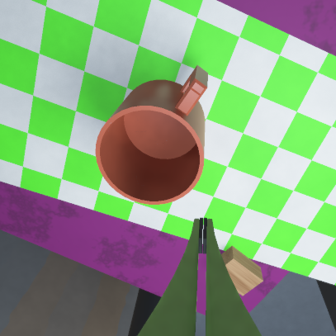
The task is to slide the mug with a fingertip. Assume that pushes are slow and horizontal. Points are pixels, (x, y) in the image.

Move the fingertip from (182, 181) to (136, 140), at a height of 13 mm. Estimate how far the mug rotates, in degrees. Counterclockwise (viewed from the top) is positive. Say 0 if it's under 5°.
-44
